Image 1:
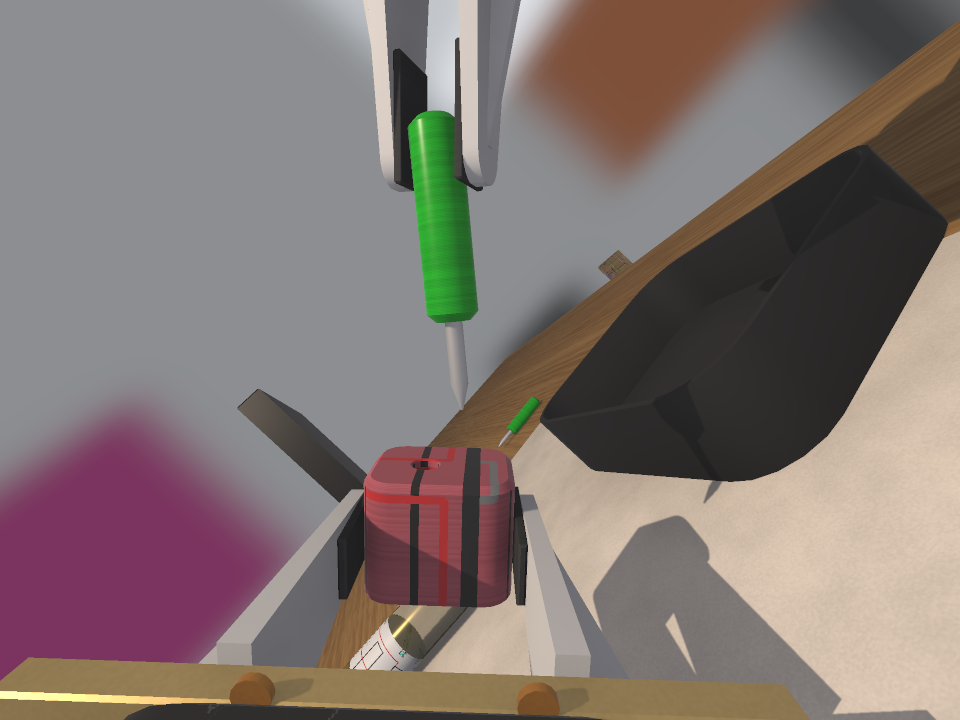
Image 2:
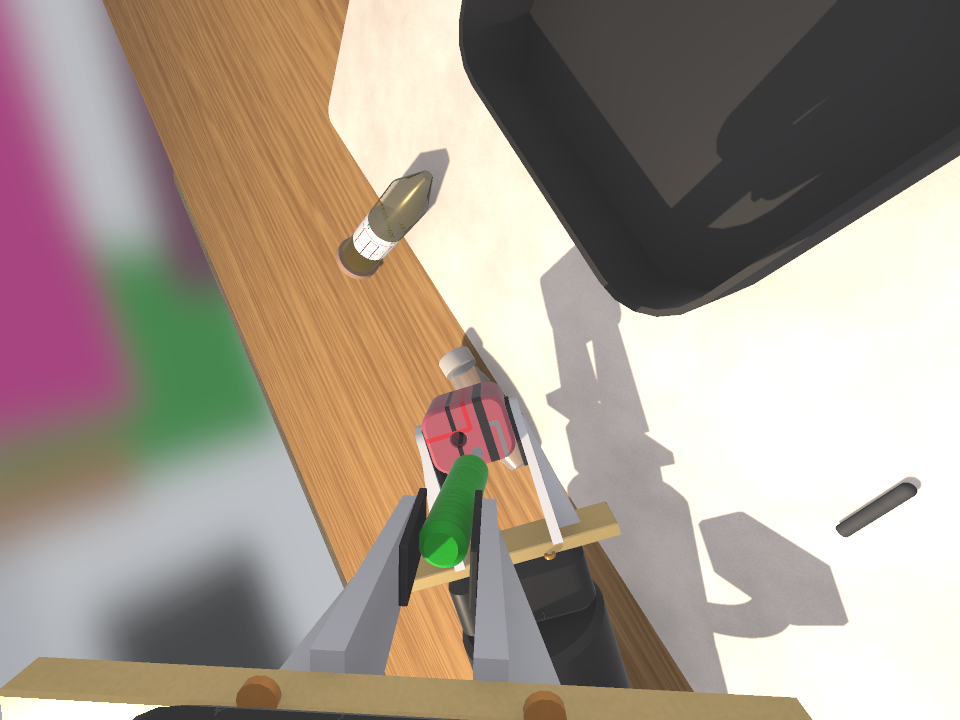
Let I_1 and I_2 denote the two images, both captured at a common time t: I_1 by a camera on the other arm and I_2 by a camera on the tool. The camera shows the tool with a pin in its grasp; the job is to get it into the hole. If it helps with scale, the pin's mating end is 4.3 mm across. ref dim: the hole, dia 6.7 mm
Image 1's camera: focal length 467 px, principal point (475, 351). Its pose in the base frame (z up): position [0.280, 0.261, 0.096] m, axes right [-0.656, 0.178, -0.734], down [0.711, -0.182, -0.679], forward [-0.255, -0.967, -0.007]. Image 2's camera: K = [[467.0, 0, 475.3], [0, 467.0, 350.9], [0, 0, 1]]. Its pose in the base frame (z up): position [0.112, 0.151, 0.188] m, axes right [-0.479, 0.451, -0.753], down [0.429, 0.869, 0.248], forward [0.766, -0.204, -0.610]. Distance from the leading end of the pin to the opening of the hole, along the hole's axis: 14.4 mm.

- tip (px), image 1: (462, 409)
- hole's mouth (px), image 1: (425, 464)
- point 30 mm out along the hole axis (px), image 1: (426, 345)
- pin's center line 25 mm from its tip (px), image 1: (452, 307)
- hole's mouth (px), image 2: (459, 439)
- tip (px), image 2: (479, 446)
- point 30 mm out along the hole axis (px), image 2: (453, 467)
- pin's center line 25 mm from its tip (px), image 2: (469, 473)
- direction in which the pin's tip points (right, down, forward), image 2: [0.14, -0.15, 0.98]
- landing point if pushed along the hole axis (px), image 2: (480, 434)
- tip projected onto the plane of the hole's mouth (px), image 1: (460, 466)
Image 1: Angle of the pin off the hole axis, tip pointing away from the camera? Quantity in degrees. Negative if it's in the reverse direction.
-2
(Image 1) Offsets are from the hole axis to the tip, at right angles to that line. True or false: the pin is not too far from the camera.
True
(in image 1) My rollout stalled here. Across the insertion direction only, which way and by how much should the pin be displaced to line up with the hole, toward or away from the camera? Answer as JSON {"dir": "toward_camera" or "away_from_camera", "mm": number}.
{"dir": "away_from_camera", "mm": 1}
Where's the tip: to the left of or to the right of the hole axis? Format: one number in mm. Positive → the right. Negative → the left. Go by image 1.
9
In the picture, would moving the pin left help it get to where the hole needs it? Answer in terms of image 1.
Yes
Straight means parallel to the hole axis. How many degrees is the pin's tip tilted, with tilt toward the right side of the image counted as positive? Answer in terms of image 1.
7°
